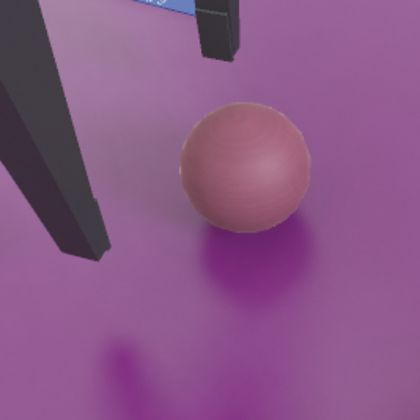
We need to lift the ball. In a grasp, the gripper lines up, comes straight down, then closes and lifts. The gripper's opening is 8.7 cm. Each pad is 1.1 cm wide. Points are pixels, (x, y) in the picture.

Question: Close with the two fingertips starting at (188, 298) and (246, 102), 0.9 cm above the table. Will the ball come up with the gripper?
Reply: Yes
